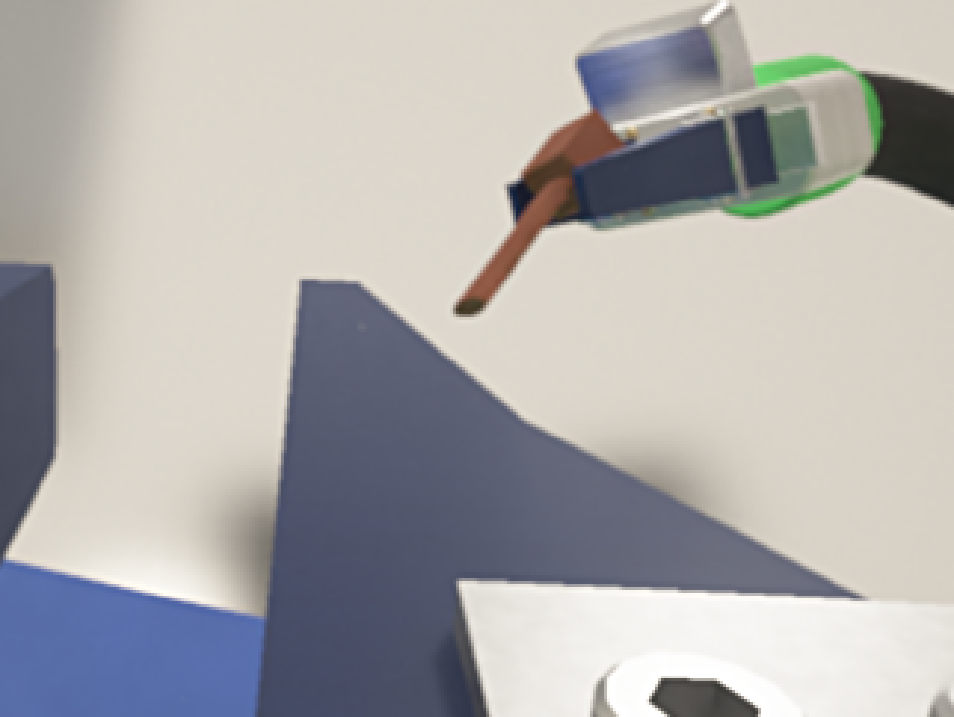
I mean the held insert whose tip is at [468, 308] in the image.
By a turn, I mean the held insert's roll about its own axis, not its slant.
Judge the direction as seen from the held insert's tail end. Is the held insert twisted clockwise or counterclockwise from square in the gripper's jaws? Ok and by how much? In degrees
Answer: clockwise, 13°
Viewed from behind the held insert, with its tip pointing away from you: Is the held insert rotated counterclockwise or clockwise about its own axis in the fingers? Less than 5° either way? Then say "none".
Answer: clockwise
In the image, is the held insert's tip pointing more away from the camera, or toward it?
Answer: toward
